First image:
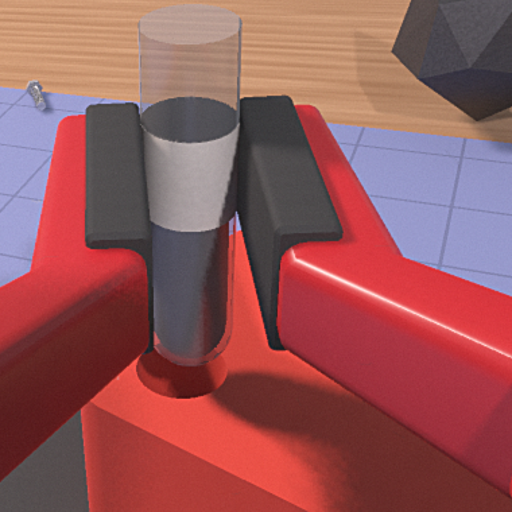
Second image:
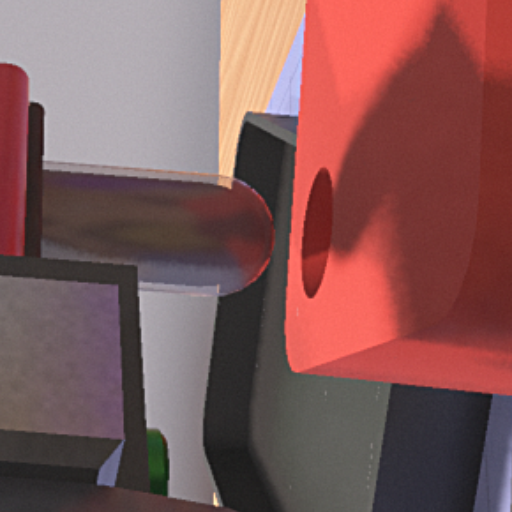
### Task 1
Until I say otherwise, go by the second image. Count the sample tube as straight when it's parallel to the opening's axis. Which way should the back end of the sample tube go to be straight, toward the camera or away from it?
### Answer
Away from the camera, by 3°.
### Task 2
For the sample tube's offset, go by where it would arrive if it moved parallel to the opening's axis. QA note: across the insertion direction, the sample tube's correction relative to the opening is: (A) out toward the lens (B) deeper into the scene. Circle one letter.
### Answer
B
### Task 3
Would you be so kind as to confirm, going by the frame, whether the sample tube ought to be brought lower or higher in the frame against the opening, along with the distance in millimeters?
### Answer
Higher, 1.0 mm
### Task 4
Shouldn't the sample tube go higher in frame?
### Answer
Yes
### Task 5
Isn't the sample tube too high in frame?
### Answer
No
